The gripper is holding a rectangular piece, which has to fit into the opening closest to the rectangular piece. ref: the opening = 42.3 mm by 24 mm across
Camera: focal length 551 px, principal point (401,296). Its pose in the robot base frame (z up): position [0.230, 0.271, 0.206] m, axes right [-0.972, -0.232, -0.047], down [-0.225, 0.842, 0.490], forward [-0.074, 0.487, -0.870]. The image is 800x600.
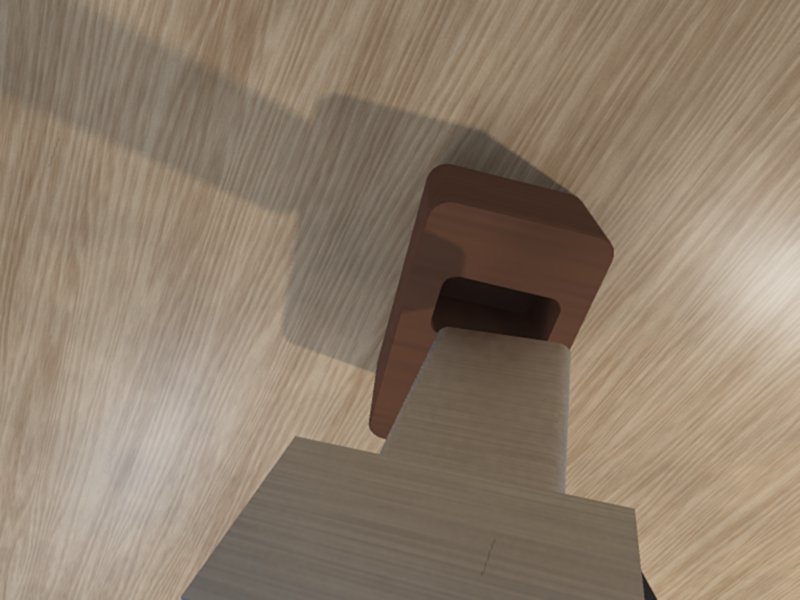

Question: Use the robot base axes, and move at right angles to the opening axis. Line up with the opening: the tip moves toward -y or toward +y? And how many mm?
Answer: 2.3 mm -y
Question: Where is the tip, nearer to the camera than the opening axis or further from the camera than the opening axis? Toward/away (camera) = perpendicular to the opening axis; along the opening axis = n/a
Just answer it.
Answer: further
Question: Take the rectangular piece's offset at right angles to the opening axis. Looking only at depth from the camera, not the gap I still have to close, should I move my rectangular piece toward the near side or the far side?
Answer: Toward the near side.
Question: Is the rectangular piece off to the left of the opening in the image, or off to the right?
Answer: It's off to the left.
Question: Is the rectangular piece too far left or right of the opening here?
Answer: left
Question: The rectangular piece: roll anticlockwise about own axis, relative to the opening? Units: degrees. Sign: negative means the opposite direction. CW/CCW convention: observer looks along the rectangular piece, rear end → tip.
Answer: 14
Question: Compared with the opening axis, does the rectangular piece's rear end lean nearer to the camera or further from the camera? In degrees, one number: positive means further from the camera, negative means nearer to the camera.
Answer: -7
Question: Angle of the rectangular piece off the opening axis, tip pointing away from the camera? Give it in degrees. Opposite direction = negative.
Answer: 7
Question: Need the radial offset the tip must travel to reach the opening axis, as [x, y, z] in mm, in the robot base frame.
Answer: [-0.1, -2.3, 0.0]
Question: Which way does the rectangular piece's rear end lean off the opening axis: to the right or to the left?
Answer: left
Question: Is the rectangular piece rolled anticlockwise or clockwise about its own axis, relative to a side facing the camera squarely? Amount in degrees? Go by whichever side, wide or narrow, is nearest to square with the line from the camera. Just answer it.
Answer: 7 degrees anticlockwise
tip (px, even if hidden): (500,364)
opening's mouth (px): (494,316)
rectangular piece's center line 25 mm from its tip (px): (488,413)
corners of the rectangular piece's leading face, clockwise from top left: (440,326), (570,345), (560,403), (437,382)
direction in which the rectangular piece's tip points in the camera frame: [0.29, -0.42, 0.86]
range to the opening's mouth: 19.5 cm
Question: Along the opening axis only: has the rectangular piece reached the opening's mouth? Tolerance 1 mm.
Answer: no
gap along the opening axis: 25.2 mm
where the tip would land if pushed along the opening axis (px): (492,322)
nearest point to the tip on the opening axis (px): (502,359)
